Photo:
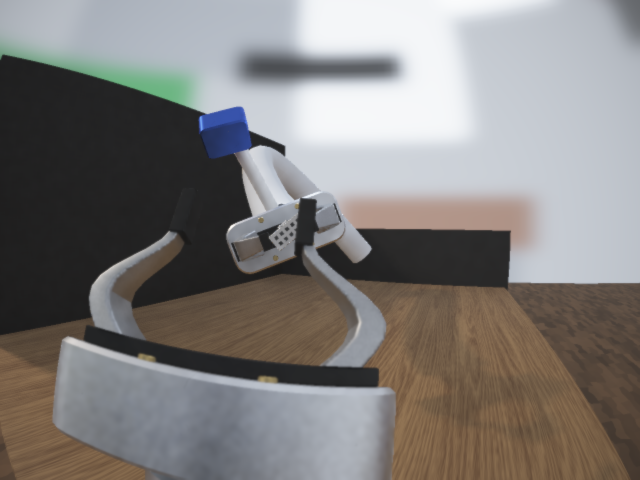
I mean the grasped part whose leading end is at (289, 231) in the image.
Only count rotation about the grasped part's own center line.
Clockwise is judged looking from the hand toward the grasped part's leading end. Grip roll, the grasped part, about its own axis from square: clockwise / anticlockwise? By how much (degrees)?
Clockwise, 19°
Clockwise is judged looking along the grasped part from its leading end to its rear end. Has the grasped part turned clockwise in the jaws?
No
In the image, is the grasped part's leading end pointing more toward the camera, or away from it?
Toward
